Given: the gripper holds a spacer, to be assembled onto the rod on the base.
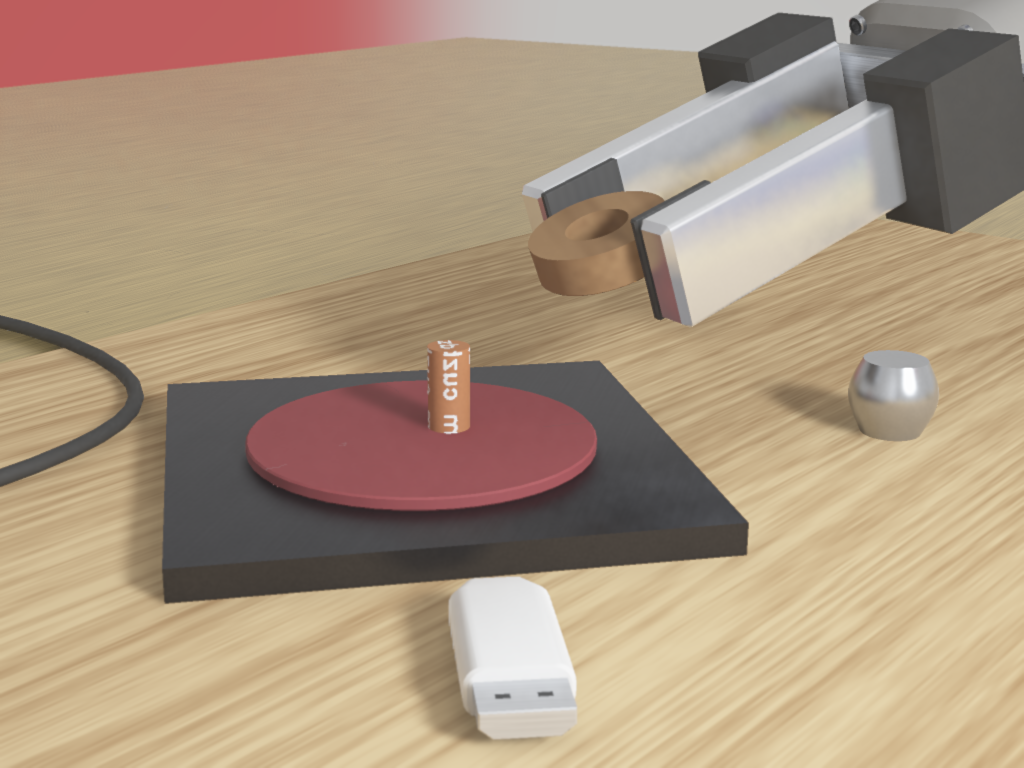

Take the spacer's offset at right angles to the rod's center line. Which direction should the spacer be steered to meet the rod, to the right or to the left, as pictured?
It should be steered to the left.
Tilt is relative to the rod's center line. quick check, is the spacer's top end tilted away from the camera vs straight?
no
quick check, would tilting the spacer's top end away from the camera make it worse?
no
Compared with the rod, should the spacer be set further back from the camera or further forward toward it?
Further forward
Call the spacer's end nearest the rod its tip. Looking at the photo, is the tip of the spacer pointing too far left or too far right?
It's pointing too far right.
